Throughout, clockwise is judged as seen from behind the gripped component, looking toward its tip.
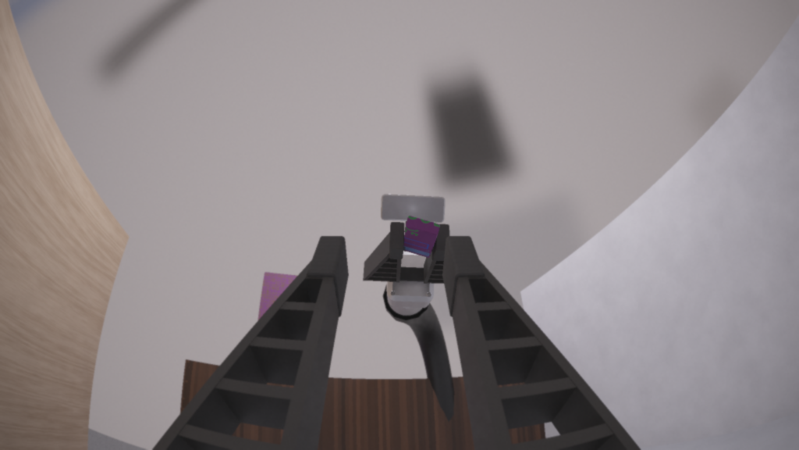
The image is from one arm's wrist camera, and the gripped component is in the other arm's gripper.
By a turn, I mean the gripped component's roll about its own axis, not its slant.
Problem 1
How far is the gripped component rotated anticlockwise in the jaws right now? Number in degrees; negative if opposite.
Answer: 15
